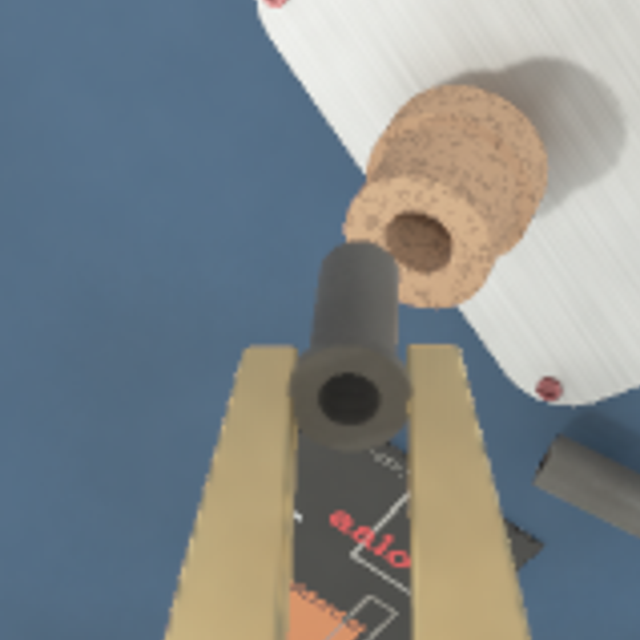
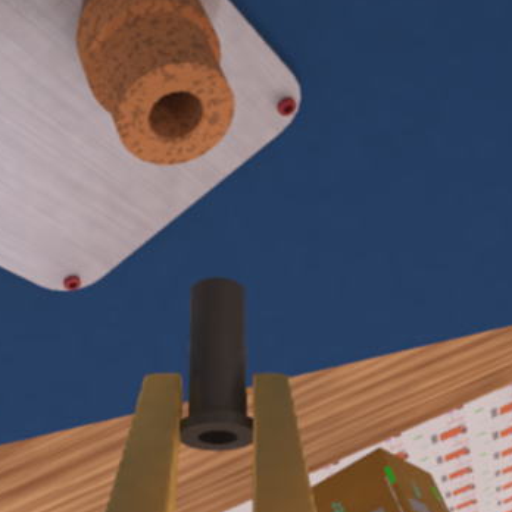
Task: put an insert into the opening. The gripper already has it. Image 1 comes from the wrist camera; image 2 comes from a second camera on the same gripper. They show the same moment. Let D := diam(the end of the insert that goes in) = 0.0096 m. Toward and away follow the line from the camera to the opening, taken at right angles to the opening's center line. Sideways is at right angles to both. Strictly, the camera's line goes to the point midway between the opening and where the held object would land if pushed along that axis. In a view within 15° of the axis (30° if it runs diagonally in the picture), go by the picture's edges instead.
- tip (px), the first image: (359, 276)
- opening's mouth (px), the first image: (417, 244)
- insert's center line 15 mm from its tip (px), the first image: (354, 340)
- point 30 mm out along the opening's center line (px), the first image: (343, 372)
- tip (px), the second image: (217, 292)
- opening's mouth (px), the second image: (176, 117)
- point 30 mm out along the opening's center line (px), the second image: (228, 238)
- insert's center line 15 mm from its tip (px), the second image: (217, 369)
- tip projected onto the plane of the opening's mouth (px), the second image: (172, 179)
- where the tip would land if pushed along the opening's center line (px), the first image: (432, 158)
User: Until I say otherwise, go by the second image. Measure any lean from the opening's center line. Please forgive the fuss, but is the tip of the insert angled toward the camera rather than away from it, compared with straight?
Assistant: Yes
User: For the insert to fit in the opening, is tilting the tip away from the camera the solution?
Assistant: Yes
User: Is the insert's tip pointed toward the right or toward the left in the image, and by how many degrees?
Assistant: Toward the right, 18.6°
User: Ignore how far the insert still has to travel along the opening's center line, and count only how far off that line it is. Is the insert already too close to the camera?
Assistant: No
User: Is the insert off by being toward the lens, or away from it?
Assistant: Away from the lens, 13.4 mm.
